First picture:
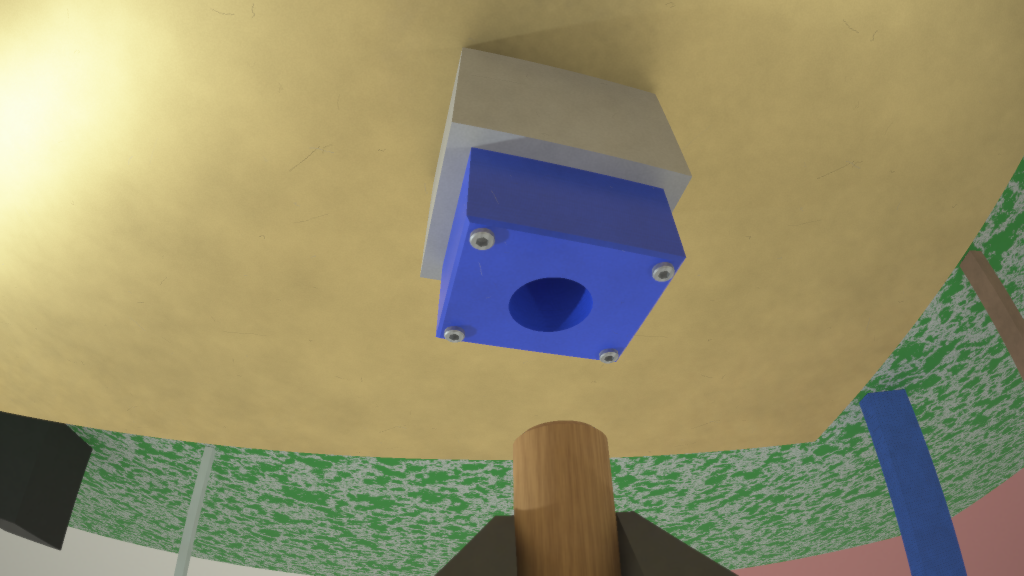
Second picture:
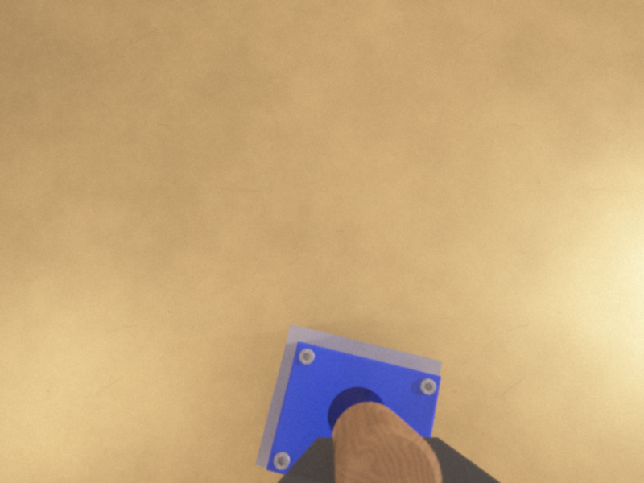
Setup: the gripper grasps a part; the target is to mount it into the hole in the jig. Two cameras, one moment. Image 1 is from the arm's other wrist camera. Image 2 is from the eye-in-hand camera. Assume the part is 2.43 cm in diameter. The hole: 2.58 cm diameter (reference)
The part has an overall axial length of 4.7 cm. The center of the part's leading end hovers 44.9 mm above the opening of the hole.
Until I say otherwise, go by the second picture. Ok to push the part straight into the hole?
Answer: Yes. It's lined up and straight, so guide it straight in.
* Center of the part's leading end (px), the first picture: [559, 438]
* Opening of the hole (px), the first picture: [550, 306]
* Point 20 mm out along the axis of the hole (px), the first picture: [554, 360]
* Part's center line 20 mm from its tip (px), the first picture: [564, 511]
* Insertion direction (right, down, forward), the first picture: [0.00, -0.74, 0.67]
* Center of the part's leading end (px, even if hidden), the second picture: [368, 440]
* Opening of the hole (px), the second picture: [357, 418]
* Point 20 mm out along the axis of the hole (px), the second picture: [361, 426]
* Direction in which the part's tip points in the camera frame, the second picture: [0.00, 0.23, 0.97]
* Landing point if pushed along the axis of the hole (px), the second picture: [358, 419]
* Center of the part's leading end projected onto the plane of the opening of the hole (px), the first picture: [550, 305]
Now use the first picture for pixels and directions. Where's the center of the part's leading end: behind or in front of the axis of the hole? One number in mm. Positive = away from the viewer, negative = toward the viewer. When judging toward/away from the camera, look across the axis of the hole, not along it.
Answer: -0.3
